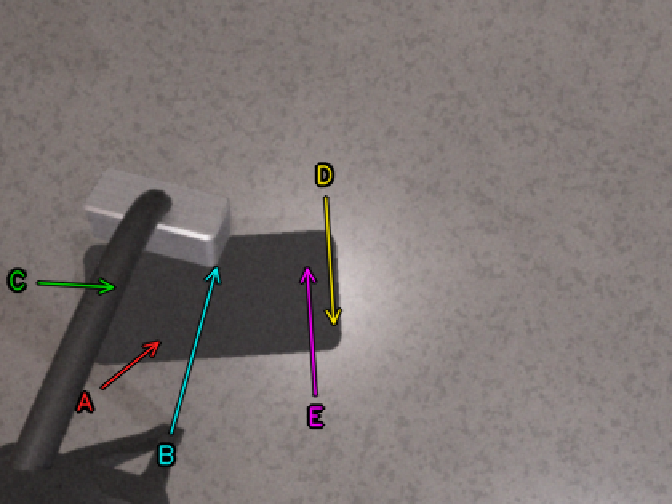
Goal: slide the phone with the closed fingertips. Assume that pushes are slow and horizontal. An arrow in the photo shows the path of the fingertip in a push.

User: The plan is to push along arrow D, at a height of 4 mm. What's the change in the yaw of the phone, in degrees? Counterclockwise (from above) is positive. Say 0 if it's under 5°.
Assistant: -30
